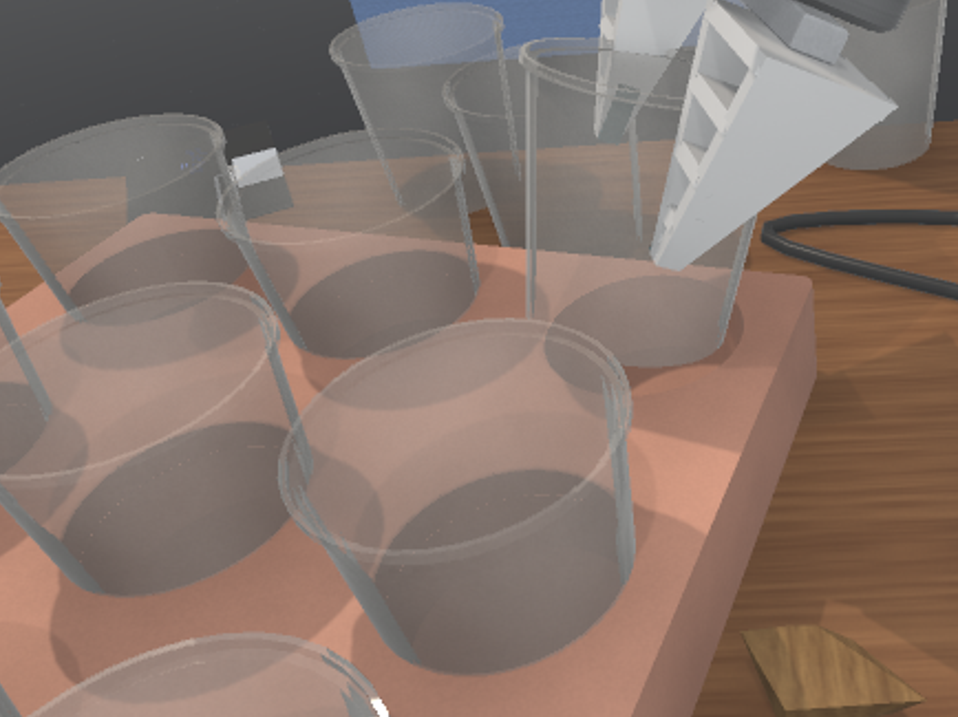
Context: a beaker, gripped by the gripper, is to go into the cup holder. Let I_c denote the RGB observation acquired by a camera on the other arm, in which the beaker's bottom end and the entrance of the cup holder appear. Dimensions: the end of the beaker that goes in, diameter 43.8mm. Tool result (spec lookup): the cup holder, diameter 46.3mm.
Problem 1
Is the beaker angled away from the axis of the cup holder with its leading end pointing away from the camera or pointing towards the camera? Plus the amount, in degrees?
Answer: towards, 10°
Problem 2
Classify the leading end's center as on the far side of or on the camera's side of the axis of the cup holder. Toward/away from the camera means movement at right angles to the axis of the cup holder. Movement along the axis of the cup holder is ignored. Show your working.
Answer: Leading end at (626, 321), cup holder at (644, 330)
Gap along the axis ≈ 7.3 mm
Pushed straight in, it lands at (631, 347)
Its miss has a component of 14.2 px towards the camera
Scale that way ≈ 2.58 px/mm
Offset = 14.2 / 2.58 = 5.5 mm
=> camera's side
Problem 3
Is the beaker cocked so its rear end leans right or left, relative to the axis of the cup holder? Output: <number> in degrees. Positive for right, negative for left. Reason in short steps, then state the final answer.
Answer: Leading end at (626, 321)
50 mm back along its center line: (656, 98)
If it were straight, that would be at (588, 113)
The difference has a component of 70.7 px right
At about 5.06 px/mm, that's 70.7 / 5.06 = 14.0 mm
Its rear end leans asin(14.0 / 50) = 16° that way, so its leading end points left
=> +16
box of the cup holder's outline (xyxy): [544, 275, 743, 395]
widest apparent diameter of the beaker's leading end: 198 px
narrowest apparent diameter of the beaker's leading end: 80 px
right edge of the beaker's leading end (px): (722, 329)
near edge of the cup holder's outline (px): (655, 393)
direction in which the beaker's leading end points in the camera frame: [-0.16, 0.91, 0.39]
